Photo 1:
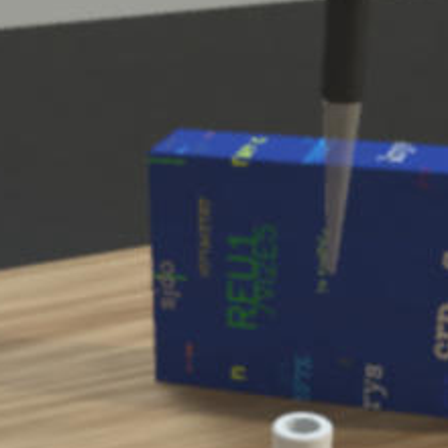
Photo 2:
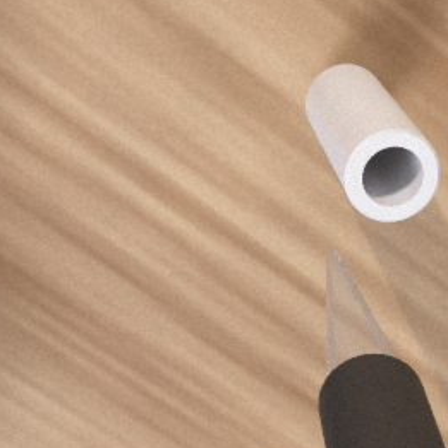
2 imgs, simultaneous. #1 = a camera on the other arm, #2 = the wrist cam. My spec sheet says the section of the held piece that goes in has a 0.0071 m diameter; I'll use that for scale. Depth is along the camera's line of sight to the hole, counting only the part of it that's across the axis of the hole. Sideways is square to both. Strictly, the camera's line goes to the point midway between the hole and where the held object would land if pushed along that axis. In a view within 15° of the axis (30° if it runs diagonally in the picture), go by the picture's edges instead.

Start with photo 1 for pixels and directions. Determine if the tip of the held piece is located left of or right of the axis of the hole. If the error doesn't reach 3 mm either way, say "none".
right
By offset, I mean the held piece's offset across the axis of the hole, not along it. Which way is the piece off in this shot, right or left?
It's off to the right.
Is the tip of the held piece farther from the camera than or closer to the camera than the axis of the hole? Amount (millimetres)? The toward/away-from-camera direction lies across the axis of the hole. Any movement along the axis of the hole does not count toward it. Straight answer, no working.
11.3 mm farther
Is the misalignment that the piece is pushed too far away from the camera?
Yes
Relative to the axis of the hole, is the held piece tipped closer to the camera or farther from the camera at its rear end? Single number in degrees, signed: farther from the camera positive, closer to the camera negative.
+2.6
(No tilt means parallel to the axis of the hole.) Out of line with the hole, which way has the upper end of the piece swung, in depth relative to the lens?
Away from the lens
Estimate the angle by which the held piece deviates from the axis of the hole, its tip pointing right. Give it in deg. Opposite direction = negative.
-1.2
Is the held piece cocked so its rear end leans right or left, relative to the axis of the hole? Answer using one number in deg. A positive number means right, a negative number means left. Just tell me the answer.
+1.2
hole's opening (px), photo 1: (302, 425)
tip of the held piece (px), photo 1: (330, 272)
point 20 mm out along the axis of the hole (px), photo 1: (305, 339)
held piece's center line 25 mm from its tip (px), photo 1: (339, 151)
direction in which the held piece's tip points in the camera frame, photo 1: [-0.01, 0.88, 0.47]
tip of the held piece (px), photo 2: (332, 256)
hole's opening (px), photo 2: (392, 176)
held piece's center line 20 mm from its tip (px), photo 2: (351, 327)
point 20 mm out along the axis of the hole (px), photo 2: (424, 225)
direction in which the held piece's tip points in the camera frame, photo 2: [0.02, -0.41, 0.91]
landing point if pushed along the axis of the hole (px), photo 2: (299, 177)
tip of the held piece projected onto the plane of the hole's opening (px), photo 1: (324, 403)
